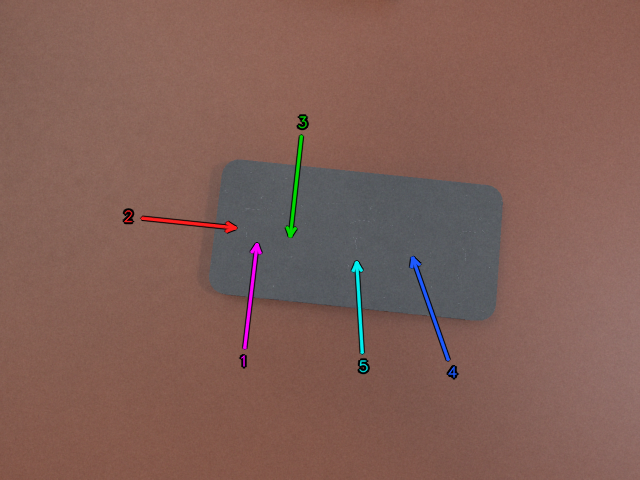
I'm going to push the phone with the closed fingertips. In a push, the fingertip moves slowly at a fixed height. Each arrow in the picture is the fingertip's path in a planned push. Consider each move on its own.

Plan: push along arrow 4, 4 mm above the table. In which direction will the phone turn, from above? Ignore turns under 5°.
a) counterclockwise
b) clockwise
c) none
a

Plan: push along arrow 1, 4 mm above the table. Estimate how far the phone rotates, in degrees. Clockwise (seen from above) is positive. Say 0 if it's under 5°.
18

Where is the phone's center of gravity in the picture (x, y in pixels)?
[356, 239]
